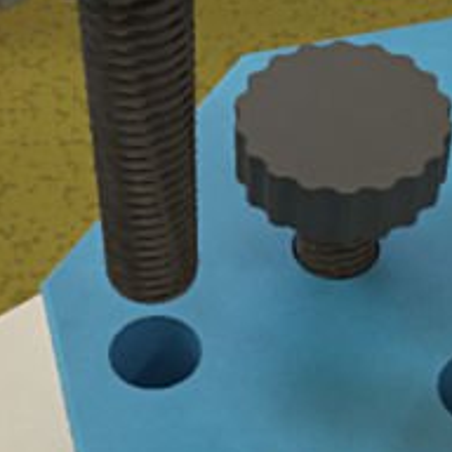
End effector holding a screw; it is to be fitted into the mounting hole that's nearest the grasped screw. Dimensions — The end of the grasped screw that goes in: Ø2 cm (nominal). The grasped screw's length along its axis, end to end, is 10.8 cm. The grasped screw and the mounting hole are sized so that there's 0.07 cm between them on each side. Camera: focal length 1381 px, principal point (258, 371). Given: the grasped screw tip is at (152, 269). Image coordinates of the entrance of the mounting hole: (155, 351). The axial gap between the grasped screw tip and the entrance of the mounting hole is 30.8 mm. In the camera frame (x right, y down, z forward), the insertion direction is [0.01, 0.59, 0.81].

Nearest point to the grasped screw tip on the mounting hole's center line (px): (145, 264)
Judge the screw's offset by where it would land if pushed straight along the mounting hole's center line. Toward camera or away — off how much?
1.7 mm toward the camera.
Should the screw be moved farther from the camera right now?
Yes
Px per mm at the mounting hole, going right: 4.4
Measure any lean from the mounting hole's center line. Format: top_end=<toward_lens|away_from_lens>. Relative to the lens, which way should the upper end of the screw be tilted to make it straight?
top_end=away_from_lens
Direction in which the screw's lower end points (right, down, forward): [-0.03, 0.56, 0.83]
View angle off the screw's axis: 38.2°
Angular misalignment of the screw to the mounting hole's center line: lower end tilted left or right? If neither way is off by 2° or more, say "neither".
neither
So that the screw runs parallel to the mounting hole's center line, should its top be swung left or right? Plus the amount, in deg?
Left, 1.5°
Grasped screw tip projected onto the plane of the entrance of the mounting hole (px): (161, 357)
